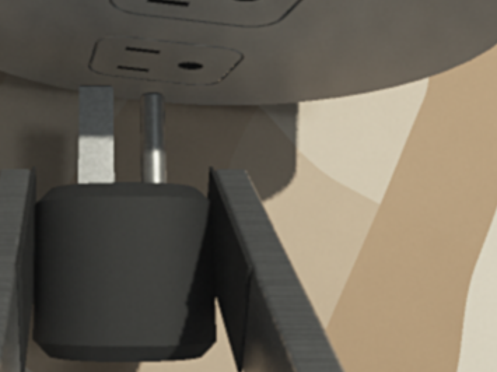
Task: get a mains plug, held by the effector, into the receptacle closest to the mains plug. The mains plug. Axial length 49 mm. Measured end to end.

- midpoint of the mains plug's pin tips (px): [121, 94]
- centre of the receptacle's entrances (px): [162, 62]
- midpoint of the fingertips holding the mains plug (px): [121, 211]
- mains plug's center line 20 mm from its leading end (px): [122, 197]
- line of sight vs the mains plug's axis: 75 deg
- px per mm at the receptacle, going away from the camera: 1.5
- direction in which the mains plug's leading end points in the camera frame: [0.00, -0.98, 0.21]
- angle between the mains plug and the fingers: 57 deg
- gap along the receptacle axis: 9 mm
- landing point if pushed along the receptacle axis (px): [125, 48]
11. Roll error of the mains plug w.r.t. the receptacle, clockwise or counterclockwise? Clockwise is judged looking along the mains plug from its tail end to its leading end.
counterclockwise
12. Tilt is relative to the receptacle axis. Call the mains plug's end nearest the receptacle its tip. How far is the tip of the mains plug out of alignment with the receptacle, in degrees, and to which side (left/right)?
5 degrees, left
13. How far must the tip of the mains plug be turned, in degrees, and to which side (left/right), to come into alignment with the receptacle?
5 degrees, right
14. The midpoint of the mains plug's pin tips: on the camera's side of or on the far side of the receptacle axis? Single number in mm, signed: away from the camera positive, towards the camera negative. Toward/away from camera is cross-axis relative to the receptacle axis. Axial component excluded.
-7
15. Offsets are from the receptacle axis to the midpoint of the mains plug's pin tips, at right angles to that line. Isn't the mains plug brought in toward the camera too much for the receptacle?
Yes
